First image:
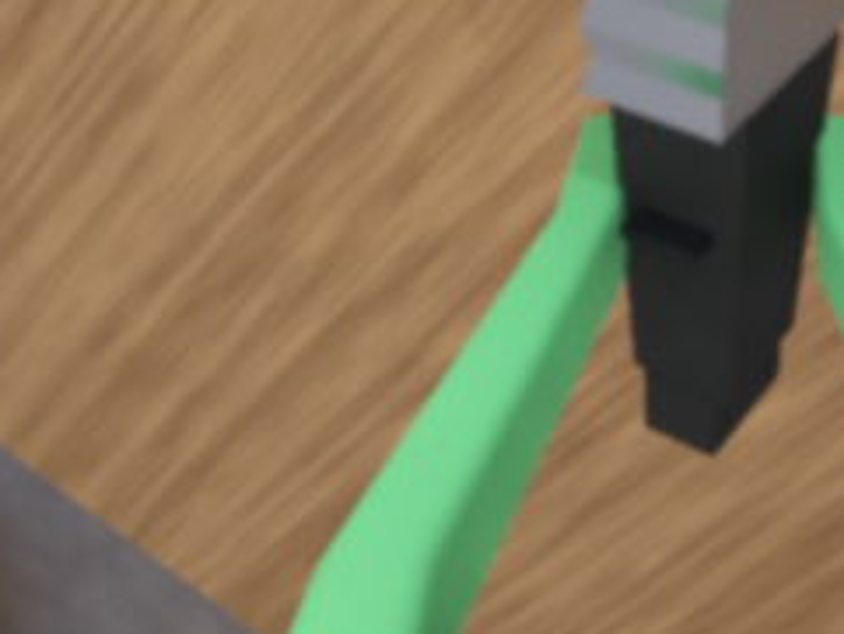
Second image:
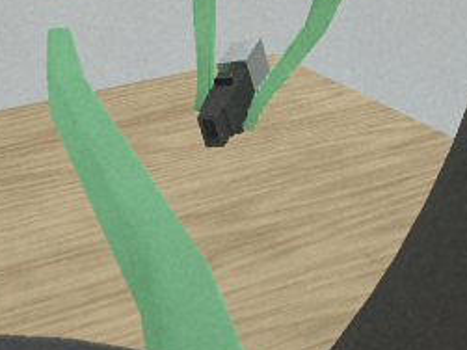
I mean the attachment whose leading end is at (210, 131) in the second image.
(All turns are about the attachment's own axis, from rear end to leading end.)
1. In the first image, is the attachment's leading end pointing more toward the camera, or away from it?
Away

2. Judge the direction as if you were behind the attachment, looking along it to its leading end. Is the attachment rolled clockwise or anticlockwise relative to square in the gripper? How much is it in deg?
Clockwise, 30.3°

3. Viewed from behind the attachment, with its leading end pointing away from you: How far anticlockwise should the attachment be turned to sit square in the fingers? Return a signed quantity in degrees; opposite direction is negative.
+30.3
